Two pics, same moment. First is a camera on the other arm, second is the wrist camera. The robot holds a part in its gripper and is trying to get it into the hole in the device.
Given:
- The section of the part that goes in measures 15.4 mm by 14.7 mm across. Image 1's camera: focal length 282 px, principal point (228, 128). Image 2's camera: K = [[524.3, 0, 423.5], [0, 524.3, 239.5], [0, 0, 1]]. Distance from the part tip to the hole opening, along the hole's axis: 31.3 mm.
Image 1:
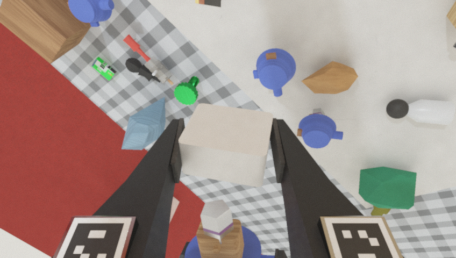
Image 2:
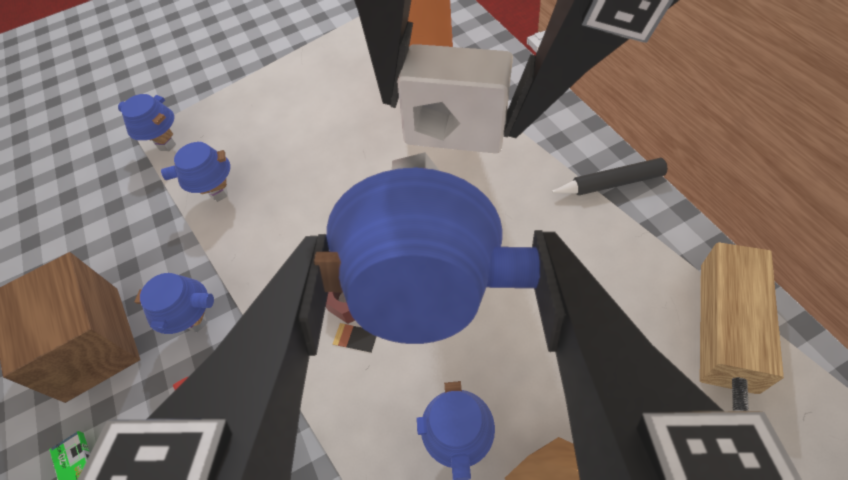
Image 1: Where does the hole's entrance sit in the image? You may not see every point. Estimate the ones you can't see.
(217, 153)
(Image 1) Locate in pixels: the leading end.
(215, 208)
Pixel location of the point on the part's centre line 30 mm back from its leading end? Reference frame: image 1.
(223, 252)
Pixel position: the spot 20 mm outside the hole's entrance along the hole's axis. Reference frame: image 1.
(217, 182)
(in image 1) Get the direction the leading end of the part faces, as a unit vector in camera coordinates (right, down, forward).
[-0.13, -0.91, -0.39]
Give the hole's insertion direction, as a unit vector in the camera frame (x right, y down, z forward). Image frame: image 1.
[0.01, -0.78, -0.63]
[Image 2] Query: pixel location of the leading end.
(415, 174)
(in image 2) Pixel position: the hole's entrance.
(434, 121)
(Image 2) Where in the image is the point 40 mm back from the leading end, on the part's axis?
(414, 273)
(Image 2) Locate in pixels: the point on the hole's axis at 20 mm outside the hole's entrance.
(423, 164)
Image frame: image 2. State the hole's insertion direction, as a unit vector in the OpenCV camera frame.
[0.19, -0.79, 0.58]
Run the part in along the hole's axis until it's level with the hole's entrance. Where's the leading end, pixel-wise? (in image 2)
(435, 103)
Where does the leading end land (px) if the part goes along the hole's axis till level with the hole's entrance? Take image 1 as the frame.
(213, 165)
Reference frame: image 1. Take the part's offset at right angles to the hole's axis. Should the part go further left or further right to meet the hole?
right
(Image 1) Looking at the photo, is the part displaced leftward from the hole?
Yes
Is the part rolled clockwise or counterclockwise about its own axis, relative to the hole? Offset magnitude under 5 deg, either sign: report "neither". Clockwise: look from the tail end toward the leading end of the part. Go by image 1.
neither
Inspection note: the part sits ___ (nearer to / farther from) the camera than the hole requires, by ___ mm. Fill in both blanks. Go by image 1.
Nearer to, 7.1 mm
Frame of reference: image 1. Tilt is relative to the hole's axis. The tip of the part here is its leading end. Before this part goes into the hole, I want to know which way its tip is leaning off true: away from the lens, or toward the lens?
Away from the lens
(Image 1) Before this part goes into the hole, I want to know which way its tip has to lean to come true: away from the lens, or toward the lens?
Toward the lens
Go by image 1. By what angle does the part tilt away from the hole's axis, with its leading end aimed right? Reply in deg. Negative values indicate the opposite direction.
-7.4
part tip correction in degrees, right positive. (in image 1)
7.4
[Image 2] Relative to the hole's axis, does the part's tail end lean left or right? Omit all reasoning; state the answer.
Right
